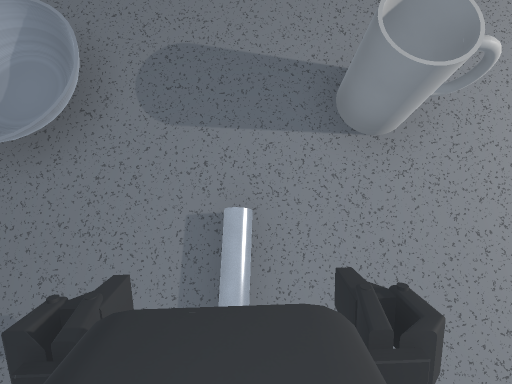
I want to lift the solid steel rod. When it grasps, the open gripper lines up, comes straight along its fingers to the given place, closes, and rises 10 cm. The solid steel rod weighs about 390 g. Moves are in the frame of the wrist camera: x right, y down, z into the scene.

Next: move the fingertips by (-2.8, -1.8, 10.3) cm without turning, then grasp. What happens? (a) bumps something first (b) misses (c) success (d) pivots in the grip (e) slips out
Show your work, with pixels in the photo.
Open fingertips: (150, 229) and (269, 226)
Their height above the table: 1.5 cm
Way in: clear.
The fingers overlap it by 1.6 cm from their tips.
Width at the pads: 2.5 cm
Once gripped, the pads press on it about 10° from head-on.
Weight: about 390 g
Center of mass: (235, 273)
The pads can hold that.
Answer: c

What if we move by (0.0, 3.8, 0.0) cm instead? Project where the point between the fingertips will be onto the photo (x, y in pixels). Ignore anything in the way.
(234, 367)

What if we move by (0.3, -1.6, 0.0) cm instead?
(240, 258)

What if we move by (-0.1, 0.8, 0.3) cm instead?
(233, 305)

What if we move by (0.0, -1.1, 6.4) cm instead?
(240, 244)

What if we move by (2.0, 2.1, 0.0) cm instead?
(274, 332)

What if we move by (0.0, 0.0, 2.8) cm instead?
(237, 274)

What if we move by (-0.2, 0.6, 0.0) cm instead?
(229, 302)
